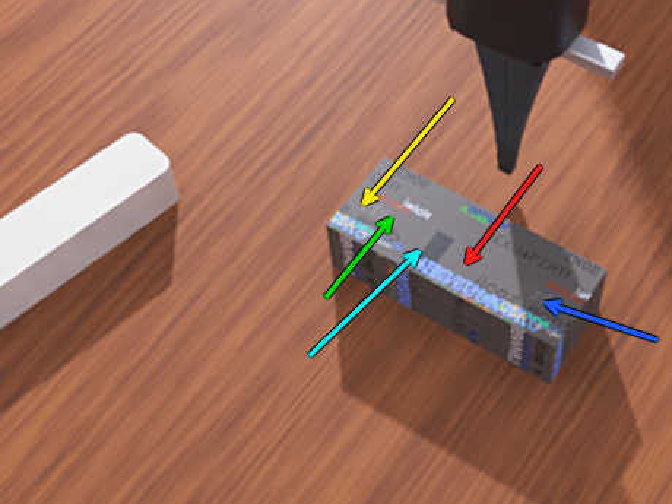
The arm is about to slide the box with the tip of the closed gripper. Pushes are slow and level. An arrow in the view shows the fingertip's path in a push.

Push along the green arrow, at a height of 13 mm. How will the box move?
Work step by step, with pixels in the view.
The push goes from [326, 296] to [390, 219].
In the view, it goes mostly up.
The center of mass is at [464, 267].
The push's line passes left of the center of mass.
Pushing up, left of the center of mass, turns it clockwise.
Answer: It slides, and turns clockwise by about 20° (seen from above).
